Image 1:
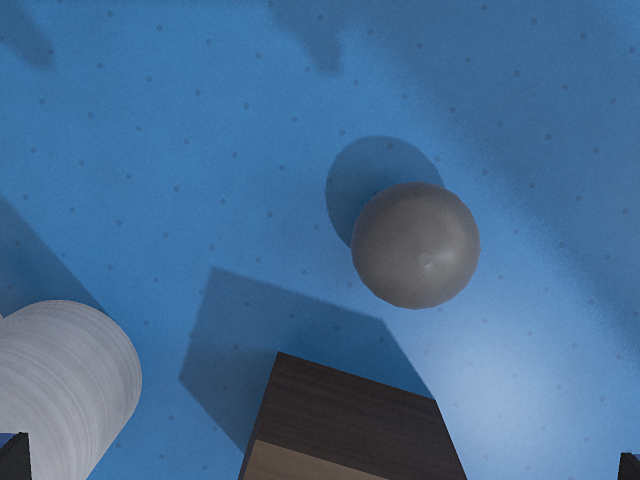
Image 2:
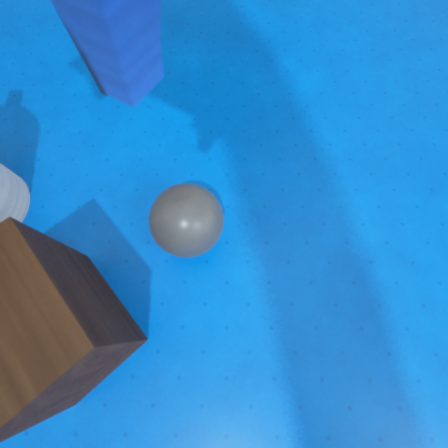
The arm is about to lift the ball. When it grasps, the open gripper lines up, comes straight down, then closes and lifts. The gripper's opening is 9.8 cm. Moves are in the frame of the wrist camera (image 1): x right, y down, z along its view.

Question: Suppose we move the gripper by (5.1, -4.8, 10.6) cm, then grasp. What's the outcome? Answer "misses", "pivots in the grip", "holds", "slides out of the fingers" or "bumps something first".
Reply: slides out of the fingers

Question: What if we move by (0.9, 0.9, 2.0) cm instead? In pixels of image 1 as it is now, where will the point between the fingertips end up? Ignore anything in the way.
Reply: (363, 468)

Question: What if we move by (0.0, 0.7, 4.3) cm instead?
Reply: (321, 424)

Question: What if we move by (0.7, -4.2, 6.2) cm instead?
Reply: (346, 225)

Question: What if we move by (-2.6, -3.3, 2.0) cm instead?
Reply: (194, 261)
